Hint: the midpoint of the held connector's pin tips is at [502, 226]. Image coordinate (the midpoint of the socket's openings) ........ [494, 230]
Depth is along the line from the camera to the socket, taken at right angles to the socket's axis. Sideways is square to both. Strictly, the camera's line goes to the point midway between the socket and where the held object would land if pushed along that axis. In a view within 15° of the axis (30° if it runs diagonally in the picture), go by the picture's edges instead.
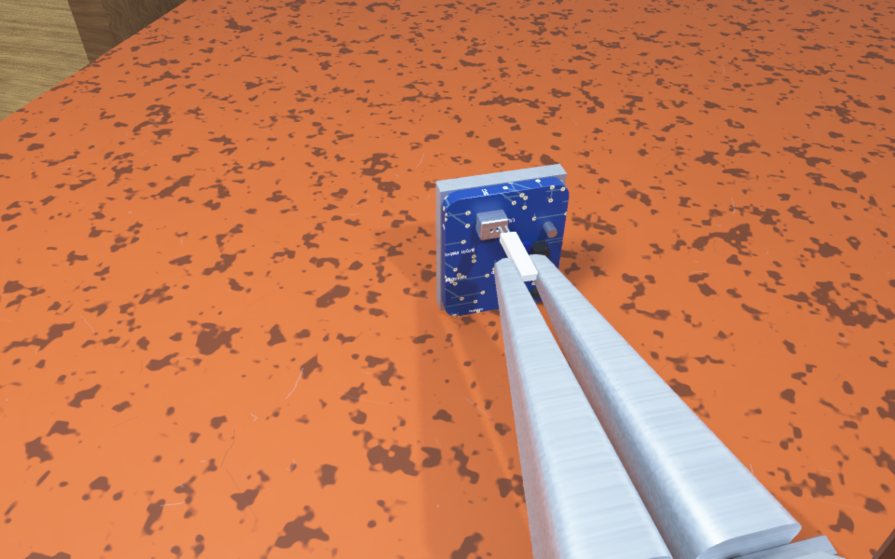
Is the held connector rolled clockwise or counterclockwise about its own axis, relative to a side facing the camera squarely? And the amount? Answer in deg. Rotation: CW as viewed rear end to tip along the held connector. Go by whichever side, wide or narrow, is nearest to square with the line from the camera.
Unclear from this view: probably between 54° clockwise and 18° clockwise. I'd look again from closer, or from another side.
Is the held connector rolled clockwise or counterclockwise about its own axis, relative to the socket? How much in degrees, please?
Can't tell exactly from this view: probably between 7° clockwise and 29° counterclockwise. A closer look or another angle would help.
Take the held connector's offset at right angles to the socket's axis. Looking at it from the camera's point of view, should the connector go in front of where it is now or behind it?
behind
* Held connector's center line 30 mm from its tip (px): [528, 275]
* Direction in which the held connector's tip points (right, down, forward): [-0.24, -0.63, 0.73]
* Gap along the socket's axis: 10 mm
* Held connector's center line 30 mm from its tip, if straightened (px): [528, 275]
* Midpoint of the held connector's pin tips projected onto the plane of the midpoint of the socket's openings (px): [494, 212]
